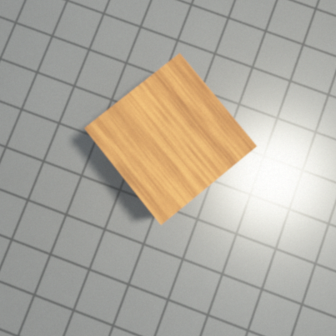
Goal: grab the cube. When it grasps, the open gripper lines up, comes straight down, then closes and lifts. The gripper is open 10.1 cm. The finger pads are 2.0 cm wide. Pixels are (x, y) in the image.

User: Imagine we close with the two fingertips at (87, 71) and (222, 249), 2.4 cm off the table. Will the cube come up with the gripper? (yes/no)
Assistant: yes
